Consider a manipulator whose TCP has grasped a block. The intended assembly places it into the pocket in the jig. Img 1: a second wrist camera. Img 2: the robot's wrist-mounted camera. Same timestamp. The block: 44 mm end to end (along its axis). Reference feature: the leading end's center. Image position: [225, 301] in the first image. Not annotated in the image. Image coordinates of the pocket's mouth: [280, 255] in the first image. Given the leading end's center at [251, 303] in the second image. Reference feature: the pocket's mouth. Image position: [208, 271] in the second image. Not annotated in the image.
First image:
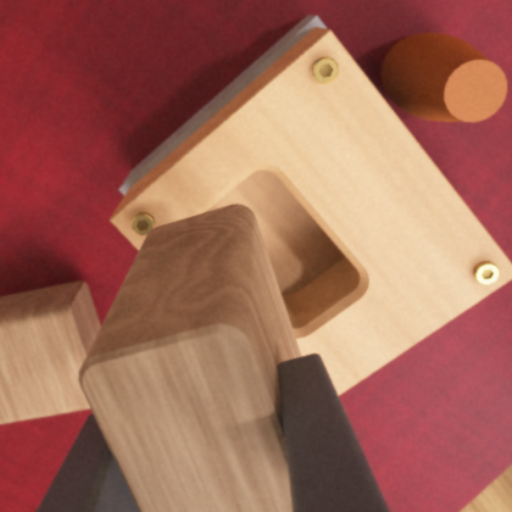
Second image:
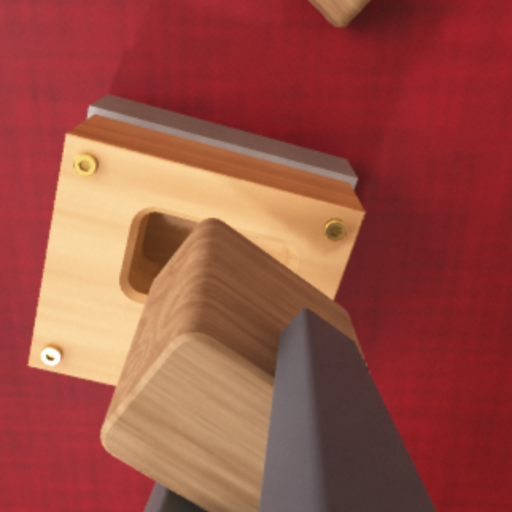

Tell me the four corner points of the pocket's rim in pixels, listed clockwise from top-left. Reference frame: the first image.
[190, 226], [265, 164], [368, 284], [293, 338]
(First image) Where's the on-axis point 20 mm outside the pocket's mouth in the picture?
[286, 293]
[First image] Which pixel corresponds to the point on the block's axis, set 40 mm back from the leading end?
[207, 447]
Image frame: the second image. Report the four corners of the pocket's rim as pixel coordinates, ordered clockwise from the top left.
[141, 210], [295, 249], [269, 328], [123, 292]
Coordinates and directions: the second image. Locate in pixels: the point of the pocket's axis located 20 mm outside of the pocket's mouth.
[201, 312]
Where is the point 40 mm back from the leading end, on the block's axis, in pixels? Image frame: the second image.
[256, 441]
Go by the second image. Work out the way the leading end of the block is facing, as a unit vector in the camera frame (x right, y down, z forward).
[-0.02, -0.33, 0.94]
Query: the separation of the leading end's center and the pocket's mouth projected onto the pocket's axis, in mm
26.4 mm
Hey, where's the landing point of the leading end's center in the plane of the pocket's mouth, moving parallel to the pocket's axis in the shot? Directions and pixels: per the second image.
[252, 250]
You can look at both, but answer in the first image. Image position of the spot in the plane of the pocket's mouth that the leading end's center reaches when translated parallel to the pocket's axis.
[228, 249]
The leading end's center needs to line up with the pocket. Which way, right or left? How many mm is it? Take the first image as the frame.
right, 11.5 mm
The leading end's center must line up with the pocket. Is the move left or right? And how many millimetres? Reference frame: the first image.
right, 11.5 mm
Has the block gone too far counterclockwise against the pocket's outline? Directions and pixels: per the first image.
No
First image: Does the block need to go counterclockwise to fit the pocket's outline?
Yes
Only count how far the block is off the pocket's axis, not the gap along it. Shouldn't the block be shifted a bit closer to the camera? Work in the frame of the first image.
No
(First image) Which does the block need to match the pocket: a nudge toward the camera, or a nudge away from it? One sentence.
It needs a nudge away from the camera.
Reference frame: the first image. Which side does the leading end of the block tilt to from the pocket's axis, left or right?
right
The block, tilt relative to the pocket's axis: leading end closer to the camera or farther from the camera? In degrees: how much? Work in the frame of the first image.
closer, 1°
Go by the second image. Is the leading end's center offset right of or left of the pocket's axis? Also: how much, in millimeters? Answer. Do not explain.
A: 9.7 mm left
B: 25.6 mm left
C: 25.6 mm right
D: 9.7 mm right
D
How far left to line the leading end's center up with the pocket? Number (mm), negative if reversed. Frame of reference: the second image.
9.7
